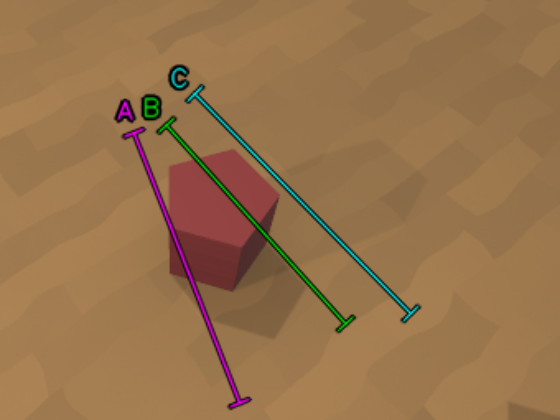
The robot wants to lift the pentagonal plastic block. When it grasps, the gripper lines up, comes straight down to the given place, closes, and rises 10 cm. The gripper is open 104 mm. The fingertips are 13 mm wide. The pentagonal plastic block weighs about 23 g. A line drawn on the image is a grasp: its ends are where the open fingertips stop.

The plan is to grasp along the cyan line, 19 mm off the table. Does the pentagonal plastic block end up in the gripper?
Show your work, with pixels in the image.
Open fingertips: [194, 93] and [410, 313]
Way in: clear.
Between the pads: nothing. They close 4 mm to the side of it.
Answer: No
